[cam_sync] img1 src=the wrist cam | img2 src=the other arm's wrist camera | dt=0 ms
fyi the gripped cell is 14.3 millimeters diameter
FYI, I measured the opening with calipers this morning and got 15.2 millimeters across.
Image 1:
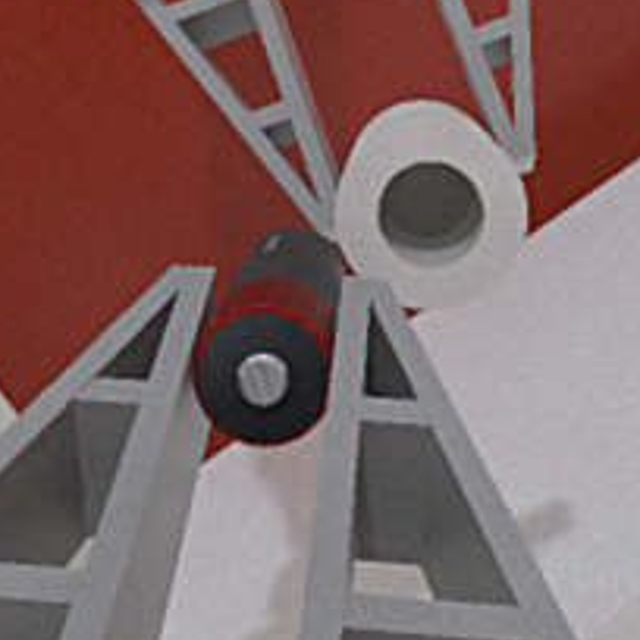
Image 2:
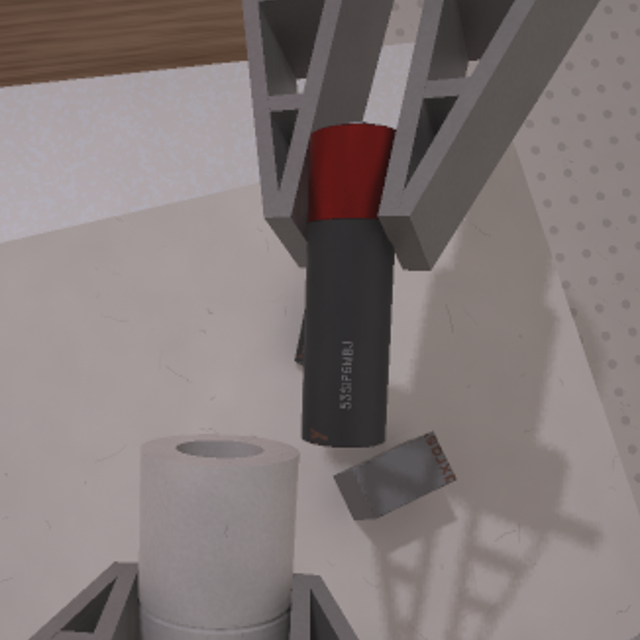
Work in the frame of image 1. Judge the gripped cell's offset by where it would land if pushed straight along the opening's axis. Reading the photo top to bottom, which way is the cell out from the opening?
Toward the bottom
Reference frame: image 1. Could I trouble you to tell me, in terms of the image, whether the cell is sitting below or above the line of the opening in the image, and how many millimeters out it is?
Below, 9 mm
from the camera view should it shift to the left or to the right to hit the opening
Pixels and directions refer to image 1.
to the right
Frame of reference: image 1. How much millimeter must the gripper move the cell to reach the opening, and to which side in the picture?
19 mm to the right
